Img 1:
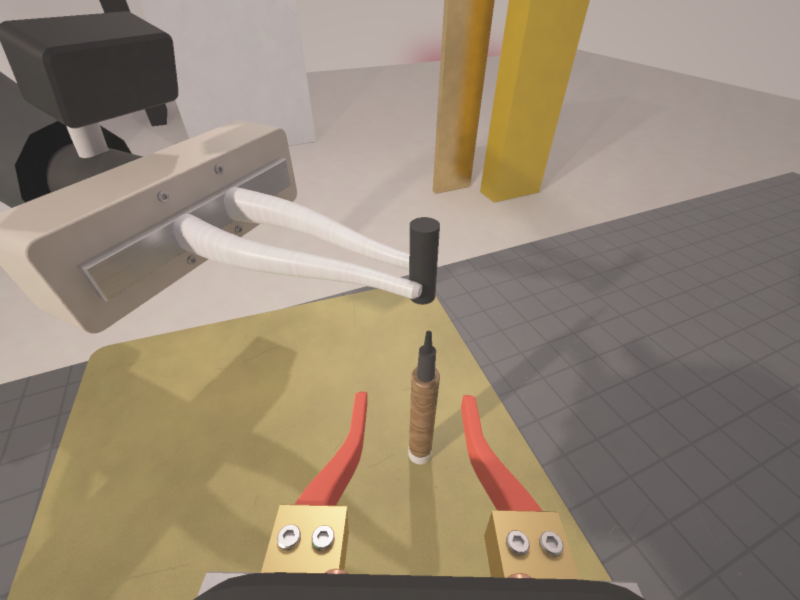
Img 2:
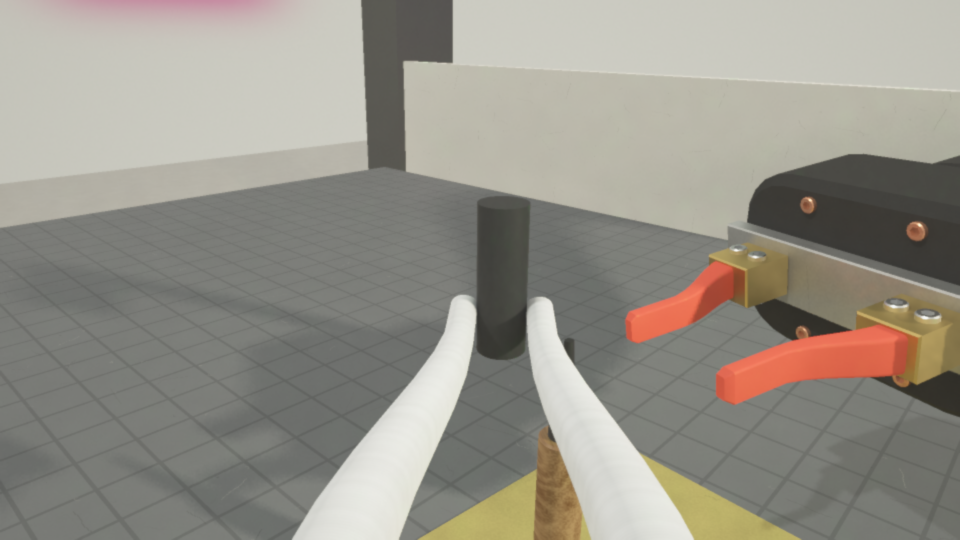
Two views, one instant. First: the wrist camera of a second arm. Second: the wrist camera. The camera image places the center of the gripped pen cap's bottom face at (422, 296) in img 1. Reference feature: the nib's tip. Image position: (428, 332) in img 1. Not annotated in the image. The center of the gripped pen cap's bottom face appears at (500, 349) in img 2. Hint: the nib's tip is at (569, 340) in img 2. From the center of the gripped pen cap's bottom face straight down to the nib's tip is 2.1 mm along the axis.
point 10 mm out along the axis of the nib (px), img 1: (430, 314)
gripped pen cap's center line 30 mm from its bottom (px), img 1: (424, 236)
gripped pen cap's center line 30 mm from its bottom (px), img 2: (503, 224)
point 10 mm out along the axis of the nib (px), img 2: (571, 302)
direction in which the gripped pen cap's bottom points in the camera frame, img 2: [-0.01, 0.94, 0.34]
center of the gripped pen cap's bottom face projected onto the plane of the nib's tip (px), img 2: (500, 357)
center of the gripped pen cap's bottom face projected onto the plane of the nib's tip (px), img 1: (421, 300)
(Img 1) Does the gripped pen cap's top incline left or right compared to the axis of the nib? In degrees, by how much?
left, 1°
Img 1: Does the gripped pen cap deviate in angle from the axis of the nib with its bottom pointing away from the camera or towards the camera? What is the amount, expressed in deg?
towards, 1°
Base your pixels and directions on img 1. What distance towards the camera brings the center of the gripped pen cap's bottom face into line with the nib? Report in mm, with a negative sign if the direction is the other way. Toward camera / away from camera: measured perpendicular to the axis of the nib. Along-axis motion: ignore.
19.4
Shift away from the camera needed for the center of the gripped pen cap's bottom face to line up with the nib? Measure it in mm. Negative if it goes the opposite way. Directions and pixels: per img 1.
-19.4
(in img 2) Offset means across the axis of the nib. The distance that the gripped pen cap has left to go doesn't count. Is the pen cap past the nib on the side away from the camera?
No
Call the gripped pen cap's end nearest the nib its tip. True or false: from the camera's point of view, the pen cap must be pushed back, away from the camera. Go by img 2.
True
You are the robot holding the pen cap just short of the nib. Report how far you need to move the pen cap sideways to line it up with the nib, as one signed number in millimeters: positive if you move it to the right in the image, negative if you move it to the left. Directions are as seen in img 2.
+16.2 mm
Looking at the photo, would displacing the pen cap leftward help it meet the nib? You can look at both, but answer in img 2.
No
